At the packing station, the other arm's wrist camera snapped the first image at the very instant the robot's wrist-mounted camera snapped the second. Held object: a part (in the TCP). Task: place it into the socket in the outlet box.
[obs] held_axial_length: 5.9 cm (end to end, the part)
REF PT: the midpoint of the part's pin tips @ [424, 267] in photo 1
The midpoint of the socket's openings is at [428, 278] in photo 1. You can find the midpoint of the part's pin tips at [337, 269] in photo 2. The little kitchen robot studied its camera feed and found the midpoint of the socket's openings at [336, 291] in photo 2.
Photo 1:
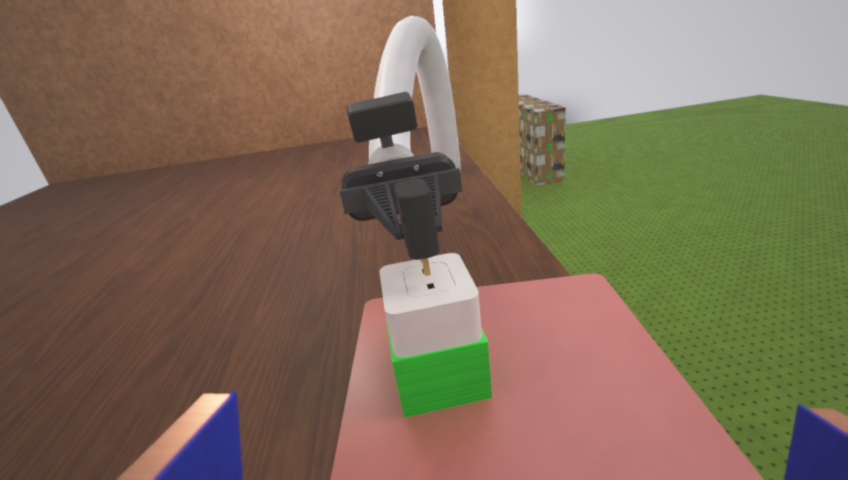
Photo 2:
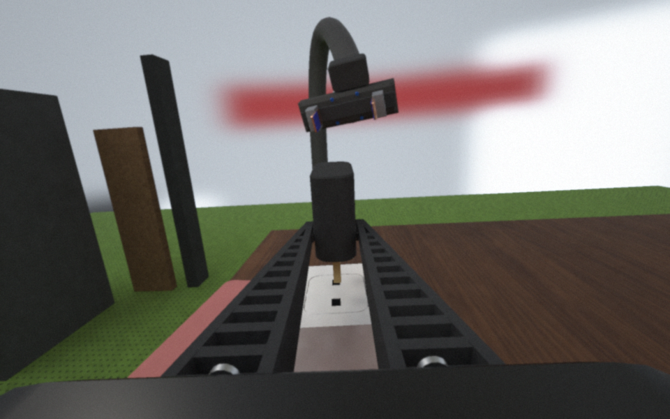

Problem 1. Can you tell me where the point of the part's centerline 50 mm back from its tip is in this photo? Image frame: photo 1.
[413, 200]
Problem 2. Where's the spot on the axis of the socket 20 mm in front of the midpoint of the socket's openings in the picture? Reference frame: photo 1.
[424, 254]
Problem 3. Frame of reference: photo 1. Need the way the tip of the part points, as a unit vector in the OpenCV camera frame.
[0.15, 0.91, 0.38]
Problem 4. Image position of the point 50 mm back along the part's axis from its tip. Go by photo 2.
[333, 185]
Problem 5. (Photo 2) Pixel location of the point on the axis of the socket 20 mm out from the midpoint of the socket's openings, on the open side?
[333, 259]
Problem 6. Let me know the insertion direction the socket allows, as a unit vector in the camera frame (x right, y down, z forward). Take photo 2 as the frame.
[0.06, 0.97, 0.25]
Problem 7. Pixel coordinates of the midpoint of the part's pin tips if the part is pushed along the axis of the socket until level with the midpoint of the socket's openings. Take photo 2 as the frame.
[338, 288]
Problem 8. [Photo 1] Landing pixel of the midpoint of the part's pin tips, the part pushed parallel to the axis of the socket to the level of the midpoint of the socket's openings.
[426, 281]
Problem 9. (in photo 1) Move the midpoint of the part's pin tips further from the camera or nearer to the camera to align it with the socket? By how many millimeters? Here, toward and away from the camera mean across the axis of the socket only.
Further, 3.7 mm
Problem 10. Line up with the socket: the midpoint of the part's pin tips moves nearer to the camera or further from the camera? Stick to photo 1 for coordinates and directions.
Further
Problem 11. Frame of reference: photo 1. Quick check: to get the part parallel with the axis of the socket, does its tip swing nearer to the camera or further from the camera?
Further
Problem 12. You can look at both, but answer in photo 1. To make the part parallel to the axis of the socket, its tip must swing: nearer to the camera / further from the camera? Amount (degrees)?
Further, 4°
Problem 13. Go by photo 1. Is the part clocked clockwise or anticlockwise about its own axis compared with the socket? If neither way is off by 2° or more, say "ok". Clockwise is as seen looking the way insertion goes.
ok
